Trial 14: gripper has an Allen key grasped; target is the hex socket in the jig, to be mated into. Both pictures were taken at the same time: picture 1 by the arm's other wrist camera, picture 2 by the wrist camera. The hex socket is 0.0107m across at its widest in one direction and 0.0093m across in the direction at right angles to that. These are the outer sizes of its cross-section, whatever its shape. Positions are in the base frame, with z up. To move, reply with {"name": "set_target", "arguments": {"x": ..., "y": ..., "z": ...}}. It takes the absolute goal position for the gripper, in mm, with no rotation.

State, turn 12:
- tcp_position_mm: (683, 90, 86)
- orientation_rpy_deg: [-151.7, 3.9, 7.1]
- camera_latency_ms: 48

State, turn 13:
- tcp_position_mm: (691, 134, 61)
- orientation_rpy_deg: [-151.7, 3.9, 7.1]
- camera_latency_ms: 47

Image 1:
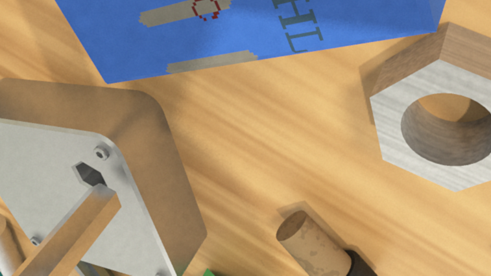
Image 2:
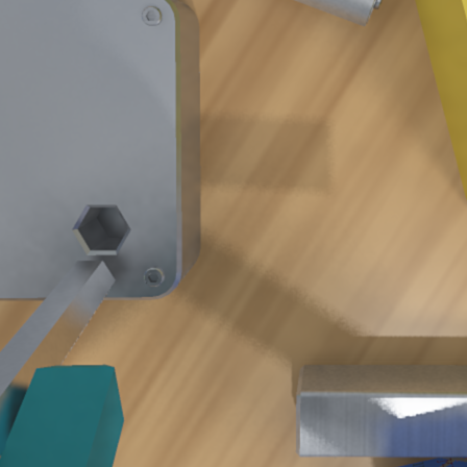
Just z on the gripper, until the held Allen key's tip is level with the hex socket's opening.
{"name": "set_target", "arguments": {"x": 691, "y": 134, "z": 57}}

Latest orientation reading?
[-151.7, 3.9, 7.1]
